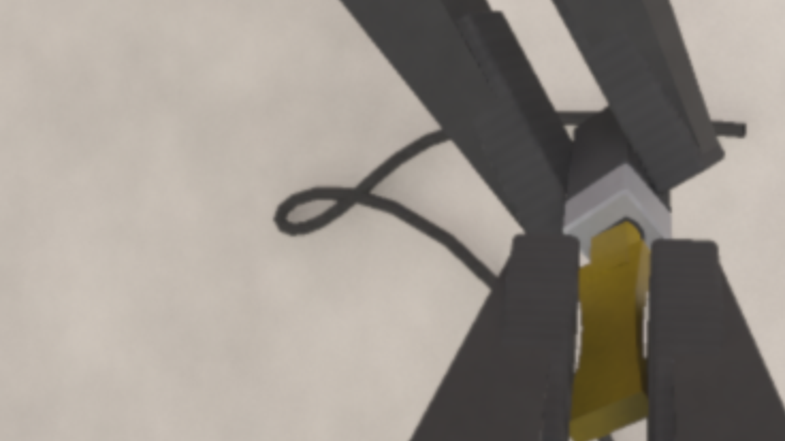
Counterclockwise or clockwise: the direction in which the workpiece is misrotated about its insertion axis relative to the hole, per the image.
clockwise
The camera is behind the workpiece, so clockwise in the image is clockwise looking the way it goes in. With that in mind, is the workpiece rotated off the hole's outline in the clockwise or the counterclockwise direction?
It's rotated off in the clockwise direction.
